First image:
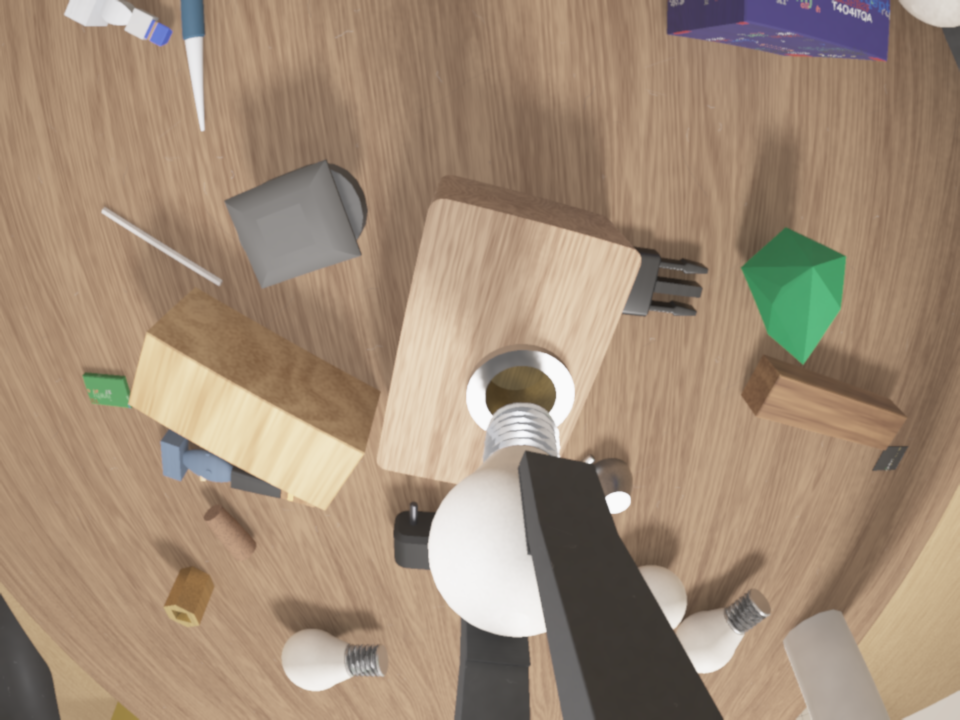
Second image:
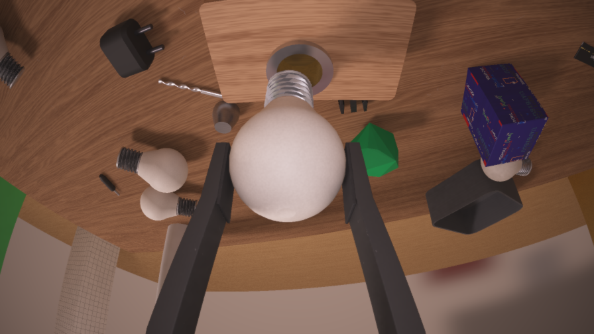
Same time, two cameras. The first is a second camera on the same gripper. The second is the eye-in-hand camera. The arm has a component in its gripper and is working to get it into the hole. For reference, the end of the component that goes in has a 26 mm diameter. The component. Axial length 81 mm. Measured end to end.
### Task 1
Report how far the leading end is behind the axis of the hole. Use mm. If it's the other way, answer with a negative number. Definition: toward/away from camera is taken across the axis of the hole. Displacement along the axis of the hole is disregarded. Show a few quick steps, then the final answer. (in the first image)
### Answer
The first image: leading end at (522, 430), hole at (520, 397)
The second image: leading end at (289, 88), hole at (299, 72)
Let g be the gap along the axis, d the offset away from the first image's camera, and s the offset to the right in the first image
s ≈ -1.0 mm
In the first image it looks 12.0 mm out along the axis: 0.56 g + 0.83 d = 12.0
In the second image it looks -5.9 mm across the axis (right is positive): -0.92 d + 0.4 s = -5.9
Solving: g = 12.6 mm, d = 6.0 mm
Final answer: 6.0
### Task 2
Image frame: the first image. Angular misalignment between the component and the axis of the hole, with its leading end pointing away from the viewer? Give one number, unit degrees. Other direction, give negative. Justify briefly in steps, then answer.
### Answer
If it were straight, the component would be seen about 38° from end-on
It's seen about 36° from end-on
Its back end leans 38 - 36 = 2° toward the viewer, so its leading end points away from the viewer
Final answer: 2
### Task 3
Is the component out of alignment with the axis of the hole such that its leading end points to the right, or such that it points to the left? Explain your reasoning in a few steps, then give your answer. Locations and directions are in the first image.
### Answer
Leading end at (522, 430)
50 mm back along its center line: (518, 532)
If it were straight, that would be at (534, 535)
The difference has a component of 14.5 px to the left
At about 3.51 px/mm, that's 14.5 / 3.51 = 4.1 mm
Its back end leans asin(4.1 / 50) = 5° that way, so its leading end points to the right
Final answer: right
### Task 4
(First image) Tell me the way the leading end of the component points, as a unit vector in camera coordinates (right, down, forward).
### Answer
[0.08, -0.47, 0.88]
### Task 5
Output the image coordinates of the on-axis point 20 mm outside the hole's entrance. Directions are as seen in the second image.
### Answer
(299, 94)
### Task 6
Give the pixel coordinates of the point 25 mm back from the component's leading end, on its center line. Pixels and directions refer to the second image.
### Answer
(288, 116)
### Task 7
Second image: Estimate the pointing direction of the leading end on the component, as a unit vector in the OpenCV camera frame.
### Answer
[0.00, -0.76, 0.64]
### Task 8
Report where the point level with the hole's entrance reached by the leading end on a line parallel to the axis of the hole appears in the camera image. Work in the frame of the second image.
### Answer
(289, 74)
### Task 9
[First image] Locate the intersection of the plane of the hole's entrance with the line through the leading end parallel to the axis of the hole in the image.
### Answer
(519, 410)
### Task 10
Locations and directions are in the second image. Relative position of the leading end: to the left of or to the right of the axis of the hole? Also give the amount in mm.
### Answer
5.8 mm left
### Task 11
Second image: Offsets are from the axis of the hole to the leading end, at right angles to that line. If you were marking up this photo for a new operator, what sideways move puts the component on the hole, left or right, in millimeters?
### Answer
Right, 5.8 mm
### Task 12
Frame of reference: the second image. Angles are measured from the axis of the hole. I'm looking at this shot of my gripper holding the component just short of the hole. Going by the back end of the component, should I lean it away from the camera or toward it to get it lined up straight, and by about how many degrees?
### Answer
Away from the camera, 5°
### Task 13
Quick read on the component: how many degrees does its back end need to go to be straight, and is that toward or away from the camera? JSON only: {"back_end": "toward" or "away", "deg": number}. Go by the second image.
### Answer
{"back_end": "away", "deg": 5}
